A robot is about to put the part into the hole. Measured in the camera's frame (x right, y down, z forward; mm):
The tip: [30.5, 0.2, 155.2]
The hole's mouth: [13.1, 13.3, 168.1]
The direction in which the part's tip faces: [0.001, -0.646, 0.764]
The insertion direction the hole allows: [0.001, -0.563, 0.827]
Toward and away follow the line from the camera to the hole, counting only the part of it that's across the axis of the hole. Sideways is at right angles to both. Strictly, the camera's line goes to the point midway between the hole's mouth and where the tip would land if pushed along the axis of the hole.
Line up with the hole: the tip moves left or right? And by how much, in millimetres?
left, 21.0 mm
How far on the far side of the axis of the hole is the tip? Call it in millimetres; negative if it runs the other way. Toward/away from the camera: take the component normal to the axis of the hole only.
-13.9
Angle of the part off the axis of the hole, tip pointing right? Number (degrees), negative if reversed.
1.3
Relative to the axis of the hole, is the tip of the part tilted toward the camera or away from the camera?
toward
